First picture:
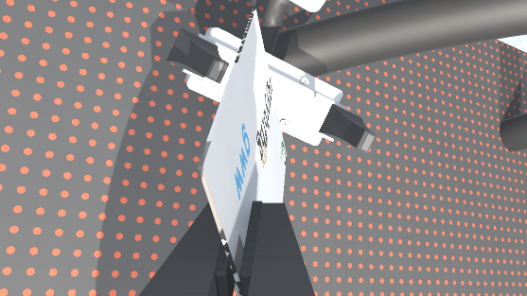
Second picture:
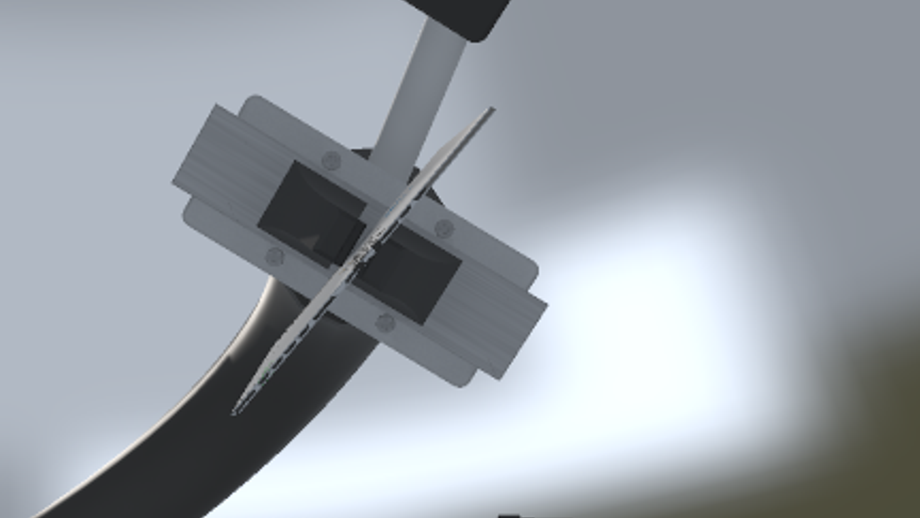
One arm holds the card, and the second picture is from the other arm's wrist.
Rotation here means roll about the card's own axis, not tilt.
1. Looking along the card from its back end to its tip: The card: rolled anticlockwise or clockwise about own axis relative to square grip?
Anticlockwise

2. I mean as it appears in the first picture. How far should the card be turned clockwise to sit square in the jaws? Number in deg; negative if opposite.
9

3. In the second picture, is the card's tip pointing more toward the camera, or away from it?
Toward

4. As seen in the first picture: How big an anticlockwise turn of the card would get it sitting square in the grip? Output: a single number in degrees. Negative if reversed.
-9
